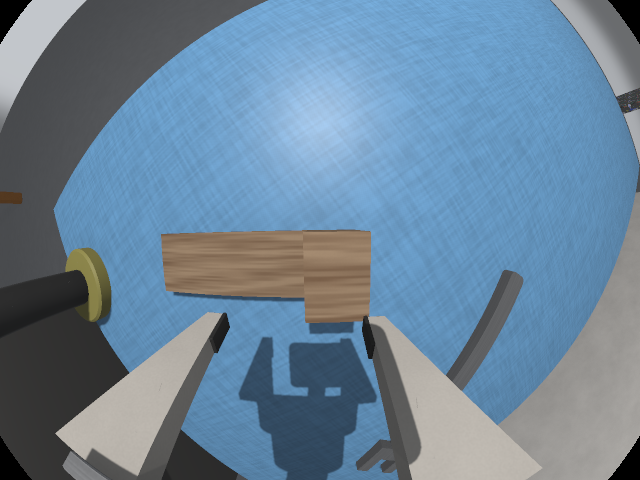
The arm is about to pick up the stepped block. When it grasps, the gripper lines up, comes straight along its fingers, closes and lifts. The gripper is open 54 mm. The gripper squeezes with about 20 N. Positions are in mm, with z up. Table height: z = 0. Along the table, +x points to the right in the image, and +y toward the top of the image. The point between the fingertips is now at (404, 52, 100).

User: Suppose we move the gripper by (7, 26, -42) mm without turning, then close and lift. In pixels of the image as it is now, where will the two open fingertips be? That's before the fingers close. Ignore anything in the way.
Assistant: (265, 247) and (363, 247)

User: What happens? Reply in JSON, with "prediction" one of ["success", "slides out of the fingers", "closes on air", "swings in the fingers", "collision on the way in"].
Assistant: {"prediction": "collision on the way in"}

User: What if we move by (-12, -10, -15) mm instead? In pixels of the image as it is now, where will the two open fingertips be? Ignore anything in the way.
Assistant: (219, 324) and (330, 329)

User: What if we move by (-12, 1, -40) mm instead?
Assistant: (234, 291) and (328, 293)

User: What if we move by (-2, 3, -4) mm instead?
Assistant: (225, 310) and (355, 313)

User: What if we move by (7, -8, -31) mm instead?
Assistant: (263, 313) and (364, 313)

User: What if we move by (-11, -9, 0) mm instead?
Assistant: (207, 336) and (332, 343)

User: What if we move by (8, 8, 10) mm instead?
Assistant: (236, 312) and (390, 313)

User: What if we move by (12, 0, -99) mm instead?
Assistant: (288, 273) and (355, 273)
